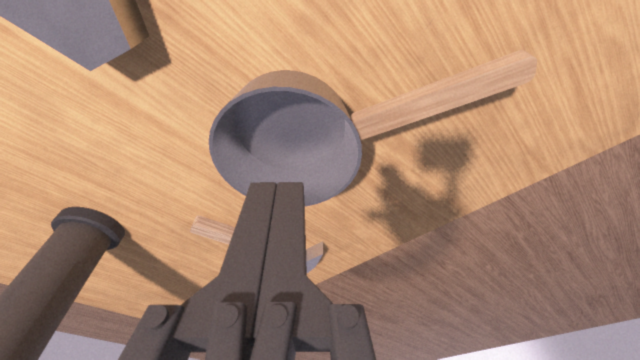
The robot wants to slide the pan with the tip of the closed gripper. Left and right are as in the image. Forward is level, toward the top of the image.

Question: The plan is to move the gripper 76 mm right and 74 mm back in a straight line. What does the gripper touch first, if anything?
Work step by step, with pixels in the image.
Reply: Path of the gripper's tip: (278, 193) to (435, 287)
Height above the table: 195 mm to 195 mm
Nothing is in the way.
Answer: Nothing
